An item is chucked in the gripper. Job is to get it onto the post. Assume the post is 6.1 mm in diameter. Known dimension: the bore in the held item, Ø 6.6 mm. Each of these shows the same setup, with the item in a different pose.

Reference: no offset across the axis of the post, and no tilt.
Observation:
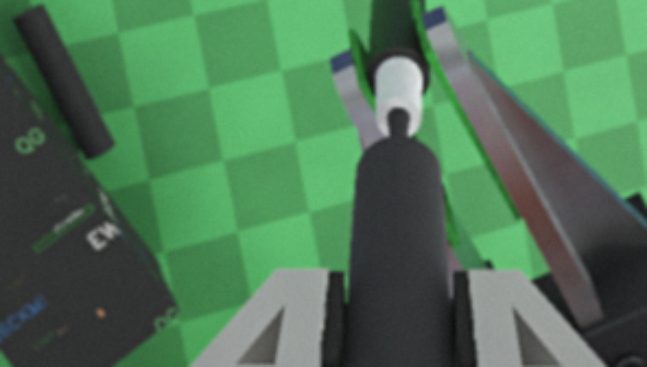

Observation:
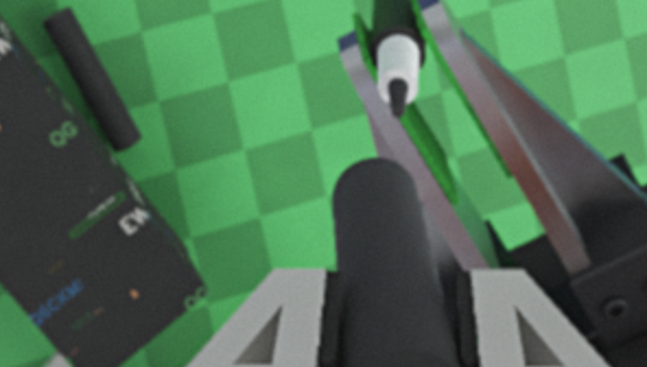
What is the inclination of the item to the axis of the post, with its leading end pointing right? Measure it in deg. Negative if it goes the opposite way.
-4
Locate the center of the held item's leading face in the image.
(374, 197)
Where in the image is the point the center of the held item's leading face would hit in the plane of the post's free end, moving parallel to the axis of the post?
(378, 96)
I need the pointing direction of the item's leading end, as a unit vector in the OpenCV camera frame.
[-0.06, -0.15, 0.99]

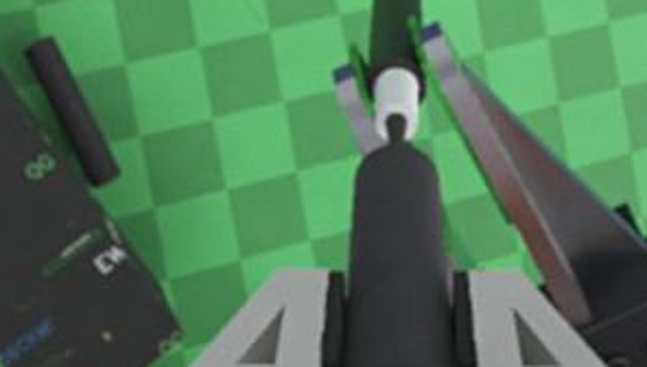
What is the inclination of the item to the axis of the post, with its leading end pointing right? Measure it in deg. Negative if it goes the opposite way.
0
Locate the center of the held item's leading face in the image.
(396, 182)
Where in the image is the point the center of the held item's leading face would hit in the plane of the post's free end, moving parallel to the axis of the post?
(397, 123)
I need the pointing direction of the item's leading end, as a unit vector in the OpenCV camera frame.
[0.01, -0.21, 0.98]

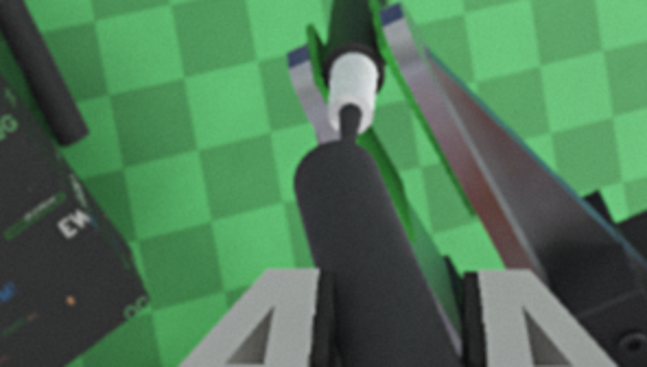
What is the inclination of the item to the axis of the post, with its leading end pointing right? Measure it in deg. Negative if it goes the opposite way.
-11
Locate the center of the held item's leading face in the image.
(335, 179)
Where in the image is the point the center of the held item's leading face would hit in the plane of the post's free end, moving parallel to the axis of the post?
(338, 148)
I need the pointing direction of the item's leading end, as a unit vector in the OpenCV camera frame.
[-0.18, -0.23, 0.96]

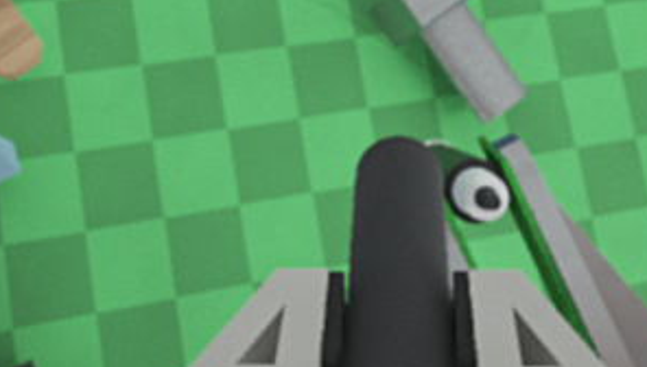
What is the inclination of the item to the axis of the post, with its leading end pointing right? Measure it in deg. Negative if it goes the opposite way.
2
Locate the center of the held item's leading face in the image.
(398, 174)
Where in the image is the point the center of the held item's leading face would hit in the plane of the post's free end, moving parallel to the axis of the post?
(396, 171)
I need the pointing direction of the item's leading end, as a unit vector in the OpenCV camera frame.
[0.01, -0.25, 0.97]

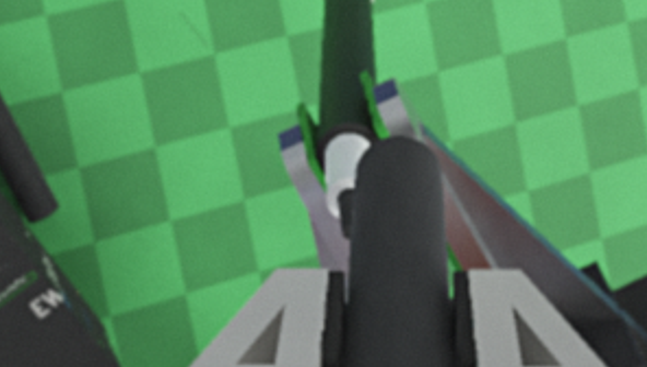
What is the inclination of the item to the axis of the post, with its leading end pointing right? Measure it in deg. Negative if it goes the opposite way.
2
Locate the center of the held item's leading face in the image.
(398, 174)
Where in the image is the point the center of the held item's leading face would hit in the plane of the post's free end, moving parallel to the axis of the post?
(398, 173)
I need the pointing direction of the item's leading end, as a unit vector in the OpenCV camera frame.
[0.01, -0.25, 0.97]

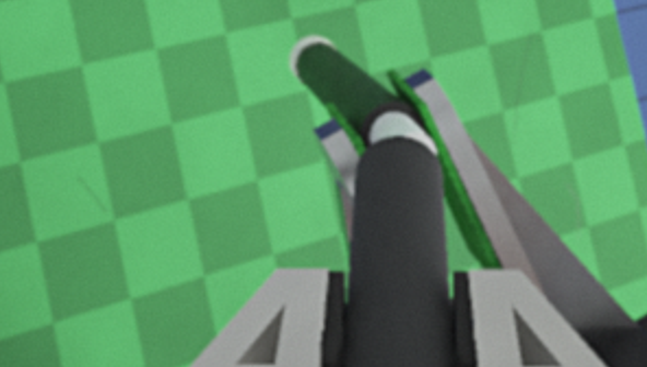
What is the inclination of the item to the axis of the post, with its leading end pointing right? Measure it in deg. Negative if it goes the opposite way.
11
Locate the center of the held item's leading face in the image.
(398, 174)
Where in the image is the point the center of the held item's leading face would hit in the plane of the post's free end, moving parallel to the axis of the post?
(393, 169)
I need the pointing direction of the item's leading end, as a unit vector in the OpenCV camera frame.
[0.01, -0.25, 0.97]

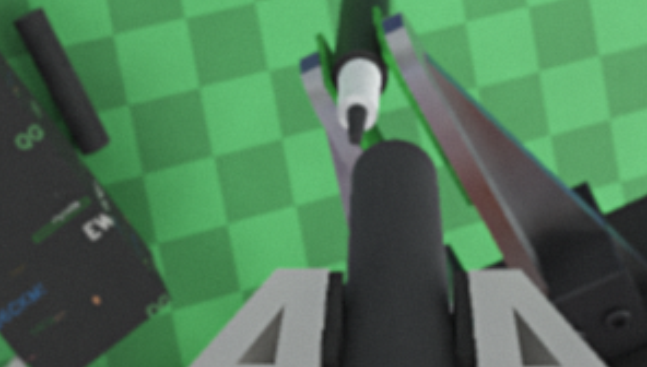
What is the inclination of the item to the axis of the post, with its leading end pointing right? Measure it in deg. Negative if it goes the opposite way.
-1
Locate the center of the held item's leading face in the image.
(394, 178)
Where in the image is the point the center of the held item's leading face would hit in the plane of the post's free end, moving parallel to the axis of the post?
(395, 89)
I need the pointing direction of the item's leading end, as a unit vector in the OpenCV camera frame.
[0.00, -0.23, 0.97]
